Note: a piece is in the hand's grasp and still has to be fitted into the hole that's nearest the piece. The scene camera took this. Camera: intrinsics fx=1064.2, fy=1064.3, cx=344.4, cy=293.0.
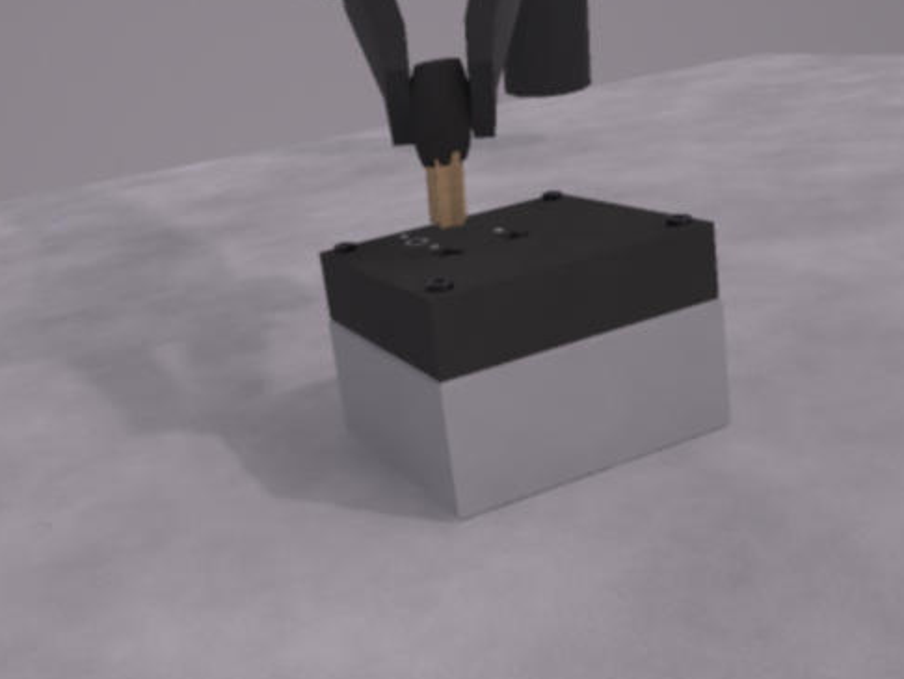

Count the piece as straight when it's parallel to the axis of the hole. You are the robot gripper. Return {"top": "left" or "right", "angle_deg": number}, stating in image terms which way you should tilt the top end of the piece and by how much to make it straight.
{"top": "left", "angle_deg": 3}
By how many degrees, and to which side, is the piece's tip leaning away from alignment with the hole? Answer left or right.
3 degrees, left
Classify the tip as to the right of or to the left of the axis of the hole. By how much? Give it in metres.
Right, 0.0011 m
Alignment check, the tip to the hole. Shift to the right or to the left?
Left
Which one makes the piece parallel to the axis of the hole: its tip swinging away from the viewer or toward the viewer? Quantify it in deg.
Toward, 6°
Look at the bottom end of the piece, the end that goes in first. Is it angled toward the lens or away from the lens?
away
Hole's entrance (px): (449, 252)
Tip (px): (449, 222)
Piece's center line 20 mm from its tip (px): (443, 141)
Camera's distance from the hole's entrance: 26.1 cm
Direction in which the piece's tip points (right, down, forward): [0.11, 0.92, 0.37]
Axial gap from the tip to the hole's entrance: 0.0078 m
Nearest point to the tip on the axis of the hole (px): (445, 221)
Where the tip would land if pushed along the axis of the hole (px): (454, 253)
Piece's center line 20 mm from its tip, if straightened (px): (438, 139)
